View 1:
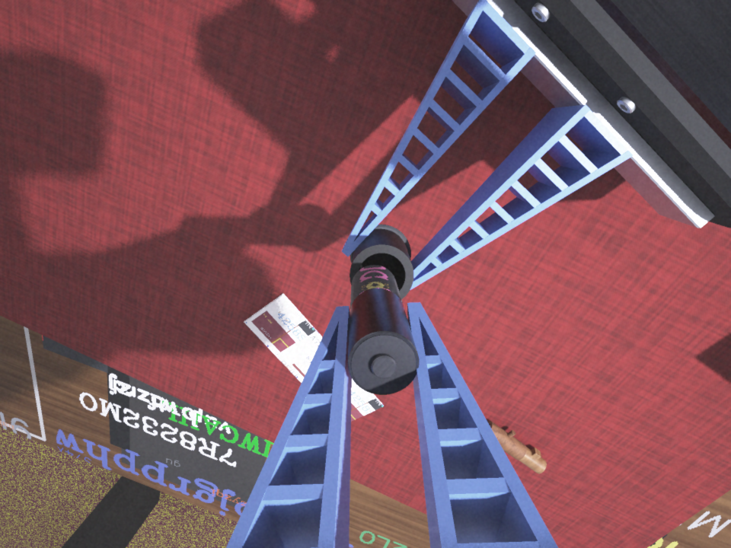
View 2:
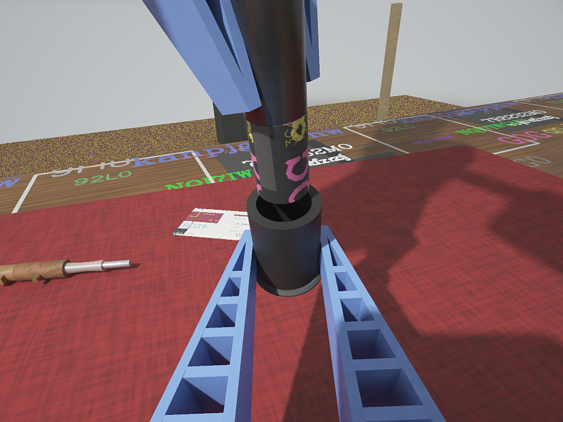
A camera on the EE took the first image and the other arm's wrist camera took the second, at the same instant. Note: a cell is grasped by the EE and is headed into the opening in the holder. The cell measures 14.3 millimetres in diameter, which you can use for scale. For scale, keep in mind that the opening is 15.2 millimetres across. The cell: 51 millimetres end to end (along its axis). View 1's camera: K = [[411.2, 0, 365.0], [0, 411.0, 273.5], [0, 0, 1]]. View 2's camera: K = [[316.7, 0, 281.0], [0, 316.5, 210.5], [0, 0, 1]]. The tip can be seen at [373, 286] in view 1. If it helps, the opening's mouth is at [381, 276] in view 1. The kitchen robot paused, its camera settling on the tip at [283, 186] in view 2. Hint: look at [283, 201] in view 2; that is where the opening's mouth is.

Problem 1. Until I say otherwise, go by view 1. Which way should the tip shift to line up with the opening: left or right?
right

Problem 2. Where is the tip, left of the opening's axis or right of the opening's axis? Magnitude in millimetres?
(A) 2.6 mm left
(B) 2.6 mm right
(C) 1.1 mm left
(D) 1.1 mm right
A

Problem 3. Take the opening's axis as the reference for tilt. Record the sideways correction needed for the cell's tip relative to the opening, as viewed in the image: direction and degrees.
Right, 2°

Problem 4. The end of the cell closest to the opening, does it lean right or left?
It leans left.

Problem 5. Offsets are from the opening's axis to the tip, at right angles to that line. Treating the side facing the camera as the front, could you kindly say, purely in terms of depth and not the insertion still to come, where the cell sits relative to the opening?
Behind it

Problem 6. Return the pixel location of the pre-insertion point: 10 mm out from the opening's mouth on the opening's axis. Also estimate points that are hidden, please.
[382, 285]

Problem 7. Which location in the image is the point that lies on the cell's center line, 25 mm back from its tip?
[377, 316]

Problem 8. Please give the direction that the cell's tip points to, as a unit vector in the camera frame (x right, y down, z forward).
[-0.02, -0.28, 0.96]

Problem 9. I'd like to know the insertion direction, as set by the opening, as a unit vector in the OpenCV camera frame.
[0.02, -0.28, 0.96]

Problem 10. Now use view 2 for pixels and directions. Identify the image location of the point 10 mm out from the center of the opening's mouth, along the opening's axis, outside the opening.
[281, 172]

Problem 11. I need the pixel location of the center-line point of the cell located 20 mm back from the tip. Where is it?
[276, 121]

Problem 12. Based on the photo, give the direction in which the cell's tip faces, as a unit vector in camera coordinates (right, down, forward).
[0.08, 0.70, 0.71]

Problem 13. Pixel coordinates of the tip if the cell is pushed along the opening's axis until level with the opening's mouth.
[283, 193]

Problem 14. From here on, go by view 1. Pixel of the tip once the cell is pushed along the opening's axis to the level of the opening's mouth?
[373, 284]
